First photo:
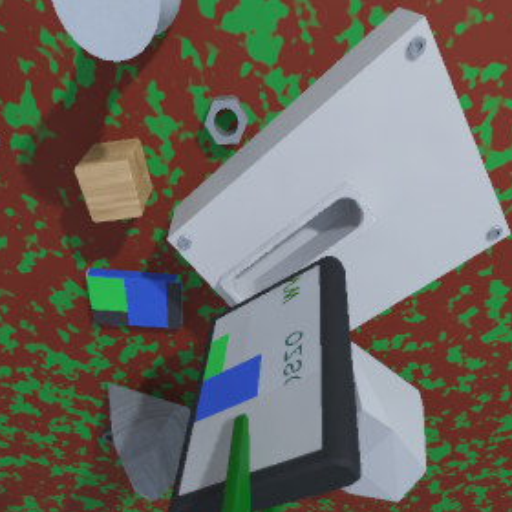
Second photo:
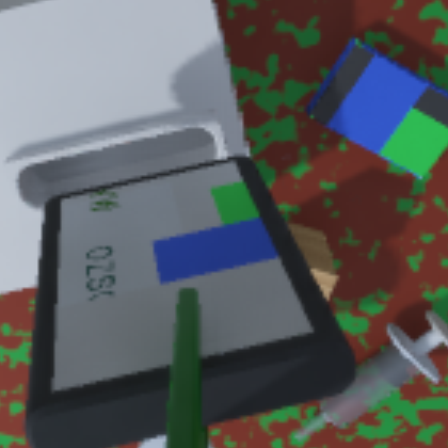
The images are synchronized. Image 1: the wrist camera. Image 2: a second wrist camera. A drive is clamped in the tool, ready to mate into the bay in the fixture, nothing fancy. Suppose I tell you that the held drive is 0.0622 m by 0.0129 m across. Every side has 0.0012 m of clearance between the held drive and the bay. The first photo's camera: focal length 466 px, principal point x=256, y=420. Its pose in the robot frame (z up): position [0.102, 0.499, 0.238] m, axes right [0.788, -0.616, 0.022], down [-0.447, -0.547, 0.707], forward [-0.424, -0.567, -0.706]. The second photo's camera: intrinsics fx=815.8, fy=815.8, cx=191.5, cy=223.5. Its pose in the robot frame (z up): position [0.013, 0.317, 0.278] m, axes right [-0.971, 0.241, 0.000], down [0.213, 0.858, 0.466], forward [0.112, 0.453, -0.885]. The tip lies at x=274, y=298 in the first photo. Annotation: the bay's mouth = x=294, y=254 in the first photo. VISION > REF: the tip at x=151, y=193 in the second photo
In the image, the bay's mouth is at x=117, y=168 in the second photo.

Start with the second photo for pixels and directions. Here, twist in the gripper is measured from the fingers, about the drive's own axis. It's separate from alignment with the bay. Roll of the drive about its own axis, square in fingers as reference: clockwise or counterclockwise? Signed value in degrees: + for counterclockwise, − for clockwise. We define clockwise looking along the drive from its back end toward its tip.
+5
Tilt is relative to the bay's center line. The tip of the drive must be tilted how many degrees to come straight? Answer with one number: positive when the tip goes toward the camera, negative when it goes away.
+3°
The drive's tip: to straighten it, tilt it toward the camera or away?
Toward, by 3°.
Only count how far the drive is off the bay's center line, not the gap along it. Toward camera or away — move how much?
4.8 mm away from the camera.
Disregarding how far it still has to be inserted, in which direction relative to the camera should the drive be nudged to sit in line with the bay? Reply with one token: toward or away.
away
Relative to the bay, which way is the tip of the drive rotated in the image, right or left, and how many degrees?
Left, 7 degrees
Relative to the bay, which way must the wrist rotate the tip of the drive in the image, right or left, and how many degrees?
Right, 7 degrees
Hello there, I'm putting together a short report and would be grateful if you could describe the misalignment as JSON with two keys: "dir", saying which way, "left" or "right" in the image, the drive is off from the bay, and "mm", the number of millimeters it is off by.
{"dir": "right", "mm": 11.3}
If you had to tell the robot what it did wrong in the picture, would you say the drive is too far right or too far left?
I'd say it's too far right.
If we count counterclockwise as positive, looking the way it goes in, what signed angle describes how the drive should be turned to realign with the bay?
3°
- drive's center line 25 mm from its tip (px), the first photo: x=270, y=337
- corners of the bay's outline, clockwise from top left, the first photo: x=226, y=284, x=349, y=192, x=367, y=222, x=247, y=306
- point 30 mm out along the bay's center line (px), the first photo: x=300, y=289
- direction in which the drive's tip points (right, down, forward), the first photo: [0.08, -0.76, 0.65]
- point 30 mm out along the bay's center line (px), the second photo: x=108, y=211
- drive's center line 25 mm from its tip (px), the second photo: x=159, y=232
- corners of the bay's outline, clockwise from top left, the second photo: x=12, y=169, x=210, y=123, x=221, y=167, x=28, y=211
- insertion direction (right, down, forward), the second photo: [0.00, -0.47, 0.88]
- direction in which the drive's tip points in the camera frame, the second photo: [-0.12, -0.44, 0.89]
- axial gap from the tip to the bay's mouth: 24.1 mm
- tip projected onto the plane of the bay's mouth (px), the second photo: x=154, y=160
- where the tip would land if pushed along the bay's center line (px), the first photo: x=271, y=270
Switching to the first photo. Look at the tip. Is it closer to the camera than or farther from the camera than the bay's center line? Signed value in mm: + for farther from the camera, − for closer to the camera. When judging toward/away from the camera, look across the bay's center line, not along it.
+5.8
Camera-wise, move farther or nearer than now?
Nearer
